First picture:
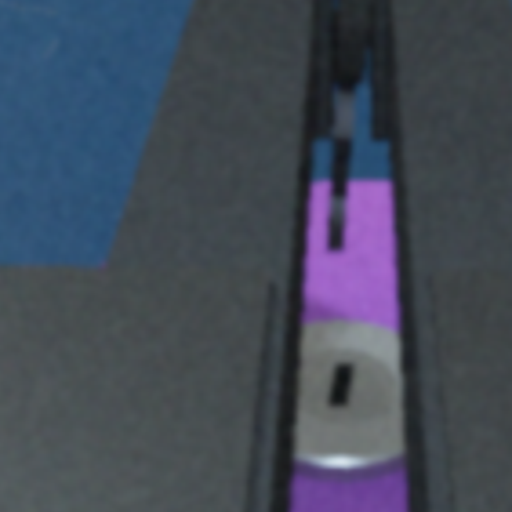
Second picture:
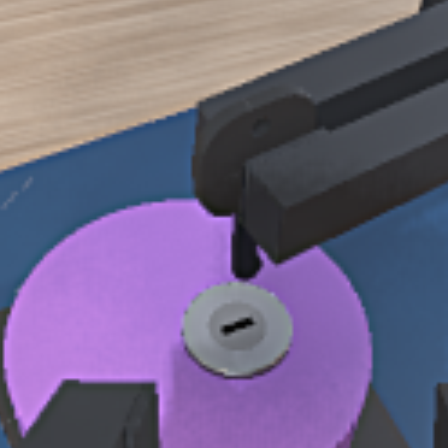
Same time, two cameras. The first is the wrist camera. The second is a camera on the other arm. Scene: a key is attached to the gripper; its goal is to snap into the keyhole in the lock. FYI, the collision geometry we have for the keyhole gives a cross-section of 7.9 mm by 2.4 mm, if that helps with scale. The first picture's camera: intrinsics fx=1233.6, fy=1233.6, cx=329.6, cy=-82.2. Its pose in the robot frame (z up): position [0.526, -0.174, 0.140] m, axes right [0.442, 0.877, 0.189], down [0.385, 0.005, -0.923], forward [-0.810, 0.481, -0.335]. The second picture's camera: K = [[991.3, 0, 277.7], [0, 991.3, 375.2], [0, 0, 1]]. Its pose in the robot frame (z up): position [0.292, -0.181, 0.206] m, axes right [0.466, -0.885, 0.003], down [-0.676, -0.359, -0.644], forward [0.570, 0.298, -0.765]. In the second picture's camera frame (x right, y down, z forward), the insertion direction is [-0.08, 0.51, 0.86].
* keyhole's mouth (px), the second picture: (237, 326)
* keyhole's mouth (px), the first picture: (341, 384)
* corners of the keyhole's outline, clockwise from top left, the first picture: (335, 362), (355, 364), (347, 407), (326, 405)
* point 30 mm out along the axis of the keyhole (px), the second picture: (244, 245)
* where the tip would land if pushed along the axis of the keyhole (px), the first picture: (332, 389)

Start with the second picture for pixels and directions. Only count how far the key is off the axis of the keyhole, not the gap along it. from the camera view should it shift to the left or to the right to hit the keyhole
to the left
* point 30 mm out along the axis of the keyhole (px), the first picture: (345, 165)
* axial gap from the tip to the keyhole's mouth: 19.9 mm

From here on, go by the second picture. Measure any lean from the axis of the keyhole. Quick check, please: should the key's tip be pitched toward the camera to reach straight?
No

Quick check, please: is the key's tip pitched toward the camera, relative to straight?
Yes
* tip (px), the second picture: (247, 276)
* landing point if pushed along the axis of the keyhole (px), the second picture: (242, 327)

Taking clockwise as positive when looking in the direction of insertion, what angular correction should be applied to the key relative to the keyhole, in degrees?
7°
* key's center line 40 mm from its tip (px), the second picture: (255, 136)
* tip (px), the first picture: (334, 246)
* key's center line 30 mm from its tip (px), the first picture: (352, 7)

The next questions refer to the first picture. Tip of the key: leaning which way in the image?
Left
